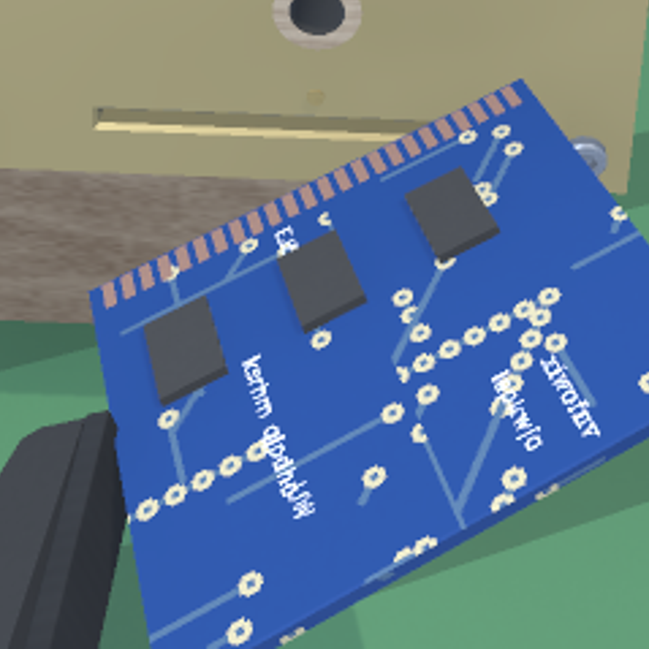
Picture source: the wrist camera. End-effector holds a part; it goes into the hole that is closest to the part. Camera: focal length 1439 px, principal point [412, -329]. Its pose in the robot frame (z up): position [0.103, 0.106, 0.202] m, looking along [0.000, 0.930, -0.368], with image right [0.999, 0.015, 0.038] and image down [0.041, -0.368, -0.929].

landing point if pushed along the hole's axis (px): [323, 105]
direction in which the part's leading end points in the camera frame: [-0.32, -0.25, 0.92]
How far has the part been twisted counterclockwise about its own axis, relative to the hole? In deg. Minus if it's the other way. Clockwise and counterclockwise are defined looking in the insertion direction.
19
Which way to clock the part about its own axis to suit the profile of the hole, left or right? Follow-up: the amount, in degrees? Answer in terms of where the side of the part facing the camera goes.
right, 19°
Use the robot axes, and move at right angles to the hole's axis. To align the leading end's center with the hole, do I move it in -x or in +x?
-x
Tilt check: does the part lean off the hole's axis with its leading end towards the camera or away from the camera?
away
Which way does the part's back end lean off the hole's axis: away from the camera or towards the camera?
towards
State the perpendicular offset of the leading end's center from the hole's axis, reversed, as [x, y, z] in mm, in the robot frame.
[-0.9, 0.0, -3.2]
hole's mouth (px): [315, 127]
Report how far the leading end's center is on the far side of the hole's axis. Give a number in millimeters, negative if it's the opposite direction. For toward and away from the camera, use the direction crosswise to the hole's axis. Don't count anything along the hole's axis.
-3.2
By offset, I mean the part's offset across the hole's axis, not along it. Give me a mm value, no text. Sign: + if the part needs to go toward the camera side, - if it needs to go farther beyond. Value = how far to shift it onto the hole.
-3.2
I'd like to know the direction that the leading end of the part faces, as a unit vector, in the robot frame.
[-0.33, 0.94, -0.12]
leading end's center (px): [314, 185]
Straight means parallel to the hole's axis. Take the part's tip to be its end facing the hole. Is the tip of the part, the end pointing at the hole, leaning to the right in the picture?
No
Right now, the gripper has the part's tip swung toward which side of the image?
Left
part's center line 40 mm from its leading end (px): [440, 468]
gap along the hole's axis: 13.3 mm
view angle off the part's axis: 37°
